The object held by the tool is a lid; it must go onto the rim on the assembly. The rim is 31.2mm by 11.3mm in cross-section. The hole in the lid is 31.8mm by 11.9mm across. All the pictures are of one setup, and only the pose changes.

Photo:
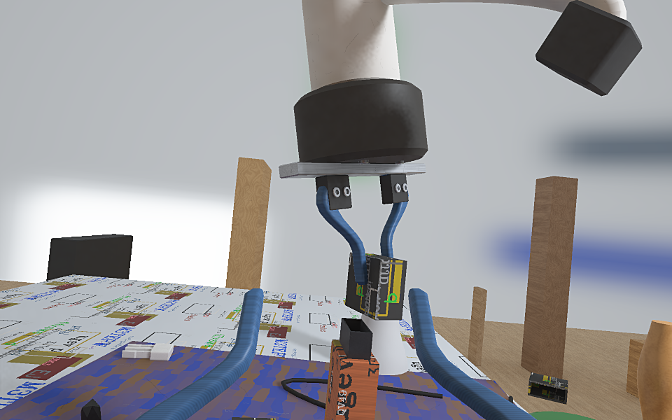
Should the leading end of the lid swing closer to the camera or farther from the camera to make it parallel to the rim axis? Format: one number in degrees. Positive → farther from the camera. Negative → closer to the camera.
0
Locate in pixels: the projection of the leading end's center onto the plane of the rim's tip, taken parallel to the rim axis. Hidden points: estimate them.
(371,322)

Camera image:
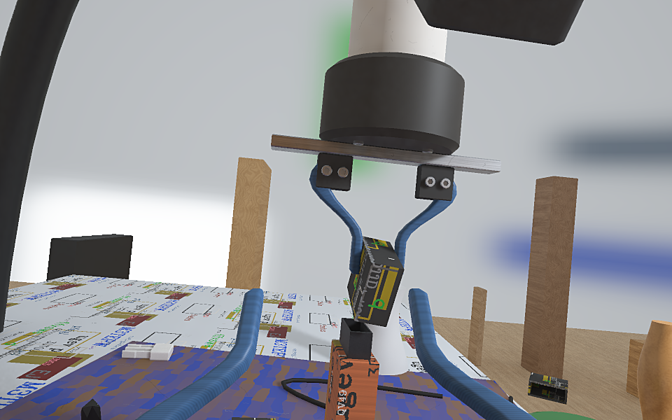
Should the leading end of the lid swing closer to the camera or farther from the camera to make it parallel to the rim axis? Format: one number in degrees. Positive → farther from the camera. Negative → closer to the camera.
-16
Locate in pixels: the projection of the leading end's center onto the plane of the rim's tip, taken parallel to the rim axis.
(363,327)

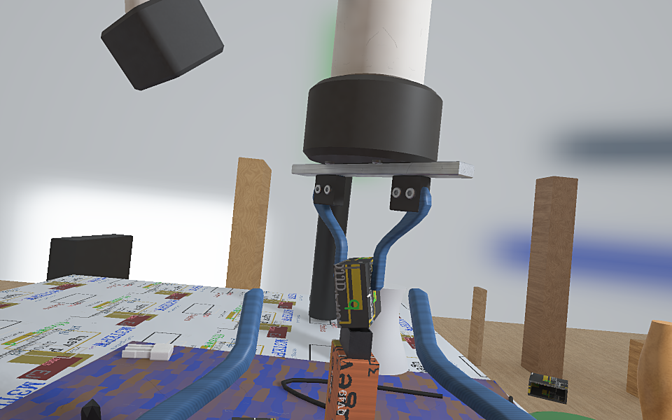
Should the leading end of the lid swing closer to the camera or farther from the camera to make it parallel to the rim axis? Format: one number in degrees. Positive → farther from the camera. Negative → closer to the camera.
-1
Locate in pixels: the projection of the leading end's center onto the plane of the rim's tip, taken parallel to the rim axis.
(360,325)

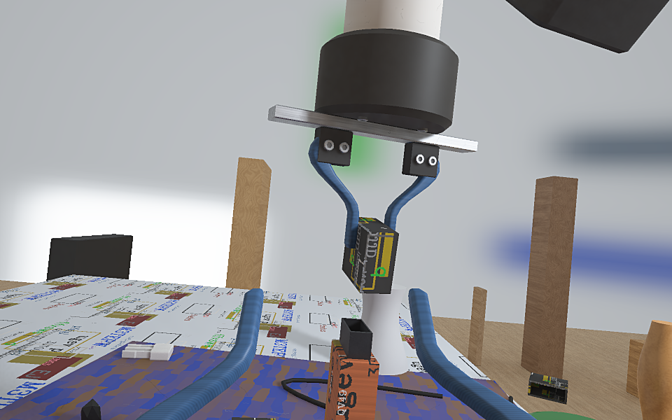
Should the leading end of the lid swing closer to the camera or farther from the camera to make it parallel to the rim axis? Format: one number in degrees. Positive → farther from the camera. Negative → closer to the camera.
-11
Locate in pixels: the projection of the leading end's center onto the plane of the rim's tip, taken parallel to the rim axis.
(360,325)

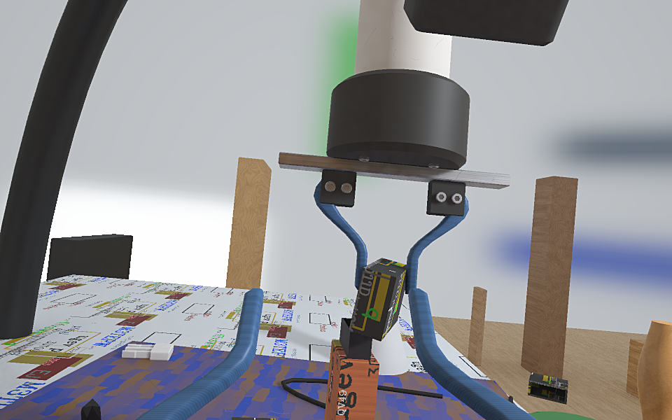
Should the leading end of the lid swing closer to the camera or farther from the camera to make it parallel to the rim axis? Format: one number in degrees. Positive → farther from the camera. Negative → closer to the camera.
-7
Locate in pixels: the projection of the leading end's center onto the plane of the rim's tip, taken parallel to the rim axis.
(374,331)
